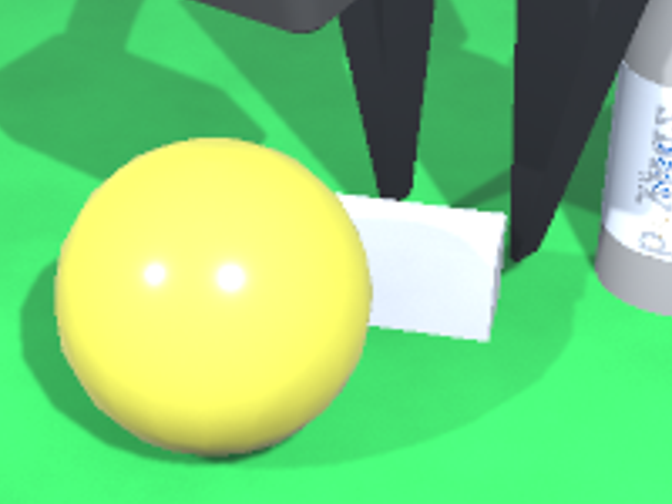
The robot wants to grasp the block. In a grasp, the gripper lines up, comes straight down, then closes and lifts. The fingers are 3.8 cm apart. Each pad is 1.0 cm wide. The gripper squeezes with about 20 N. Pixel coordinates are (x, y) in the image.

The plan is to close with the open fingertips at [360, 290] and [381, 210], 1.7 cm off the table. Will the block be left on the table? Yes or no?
No
